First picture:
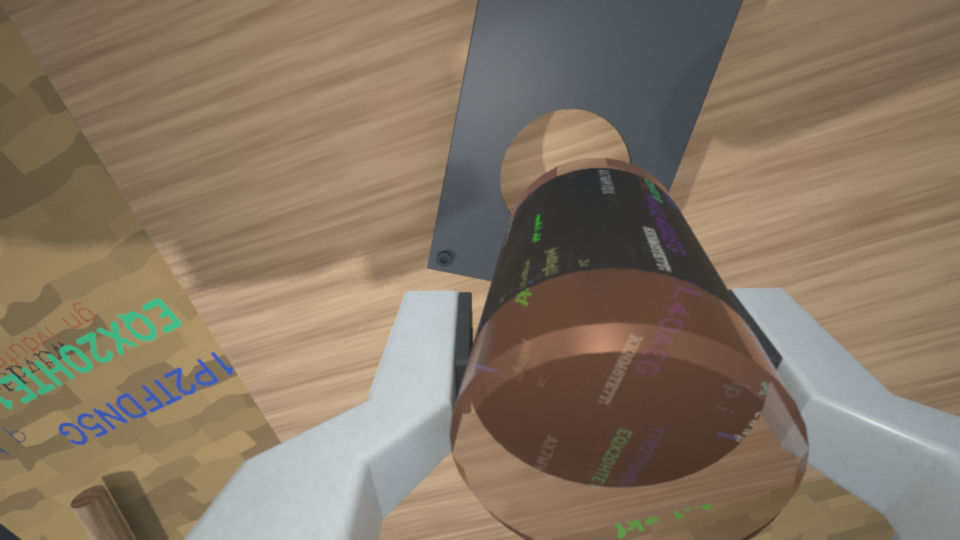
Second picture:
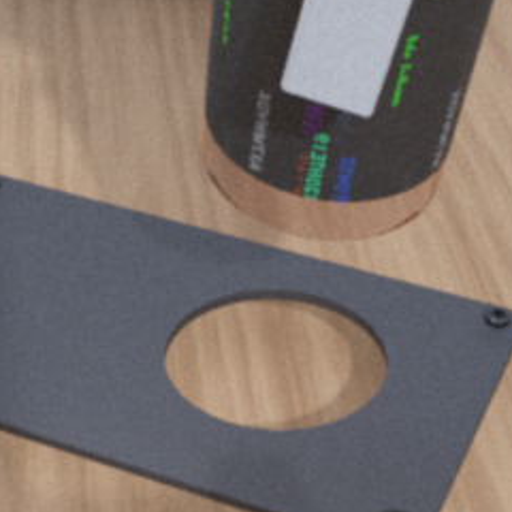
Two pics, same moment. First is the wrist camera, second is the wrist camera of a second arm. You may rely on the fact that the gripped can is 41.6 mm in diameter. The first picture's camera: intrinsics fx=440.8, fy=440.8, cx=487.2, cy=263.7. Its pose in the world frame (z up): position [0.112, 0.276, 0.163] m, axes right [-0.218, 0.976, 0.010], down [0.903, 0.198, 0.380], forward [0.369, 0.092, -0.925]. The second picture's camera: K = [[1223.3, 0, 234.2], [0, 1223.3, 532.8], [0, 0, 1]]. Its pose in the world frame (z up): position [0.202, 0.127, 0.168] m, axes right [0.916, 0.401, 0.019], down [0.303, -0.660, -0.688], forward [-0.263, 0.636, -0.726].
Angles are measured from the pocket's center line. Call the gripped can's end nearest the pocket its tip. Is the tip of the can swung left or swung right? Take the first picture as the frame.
It's swung right.

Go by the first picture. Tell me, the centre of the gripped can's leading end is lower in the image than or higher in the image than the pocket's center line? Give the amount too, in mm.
Lower, 6.0 mm

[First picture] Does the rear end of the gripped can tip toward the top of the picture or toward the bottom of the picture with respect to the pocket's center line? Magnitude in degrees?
Down, 6.1 degrees

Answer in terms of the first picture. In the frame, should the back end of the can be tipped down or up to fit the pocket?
up

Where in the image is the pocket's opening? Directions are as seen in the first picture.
(566, 179)

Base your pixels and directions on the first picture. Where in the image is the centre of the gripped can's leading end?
(590, 237)

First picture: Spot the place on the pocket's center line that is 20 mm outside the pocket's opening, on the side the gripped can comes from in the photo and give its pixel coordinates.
(578, 192)

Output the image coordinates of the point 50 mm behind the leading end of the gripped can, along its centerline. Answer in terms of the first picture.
(605, 375)

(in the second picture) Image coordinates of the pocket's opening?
(275, 355)

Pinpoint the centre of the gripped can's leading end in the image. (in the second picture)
(319, 163)

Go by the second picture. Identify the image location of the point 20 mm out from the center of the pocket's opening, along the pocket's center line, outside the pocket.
(280, 270)

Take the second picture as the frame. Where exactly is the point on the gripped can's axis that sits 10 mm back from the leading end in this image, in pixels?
(328, 115)

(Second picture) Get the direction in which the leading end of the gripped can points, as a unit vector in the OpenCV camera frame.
[-0.09, 0.54, 0.84]

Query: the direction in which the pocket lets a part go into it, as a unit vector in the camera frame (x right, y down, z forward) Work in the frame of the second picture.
[-0.02, 0.69, 0.73]

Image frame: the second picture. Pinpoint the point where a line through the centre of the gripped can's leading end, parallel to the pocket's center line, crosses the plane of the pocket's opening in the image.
(304, 362)

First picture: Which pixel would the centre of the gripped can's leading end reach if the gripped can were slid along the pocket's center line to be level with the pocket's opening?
(562, 196)
